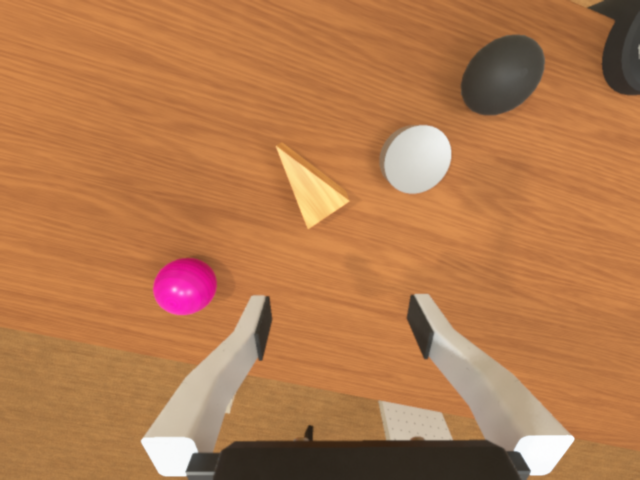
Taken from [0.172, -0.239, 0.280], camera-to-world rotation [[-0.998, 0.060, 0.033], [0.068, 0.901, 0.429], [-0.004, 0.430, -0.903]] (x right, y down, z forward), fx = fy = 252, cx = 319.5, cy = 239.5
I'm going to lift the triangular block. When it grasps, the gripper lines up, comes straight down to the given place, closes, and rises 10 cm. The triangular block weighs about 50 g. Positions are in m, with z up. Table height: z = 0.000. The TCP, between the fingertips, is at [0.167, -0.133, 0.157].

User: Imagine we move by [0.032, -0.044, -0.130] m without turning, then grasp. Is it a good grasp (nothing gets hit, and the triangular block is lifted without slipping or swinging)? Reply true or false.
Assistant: false

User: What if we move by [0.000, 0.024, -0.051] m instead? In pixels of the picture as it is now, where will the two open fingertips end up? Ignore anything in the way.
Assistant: [286, 289] and [386, 288]

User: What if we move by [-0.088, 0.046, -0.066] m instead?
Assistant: [385, 294] and [478, 293]

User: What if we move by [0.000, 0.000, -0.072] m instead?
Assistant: [285, 253] and [382, 251]

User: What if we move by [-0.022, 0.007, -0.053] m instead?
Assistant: [310, 269] and [414, 268]
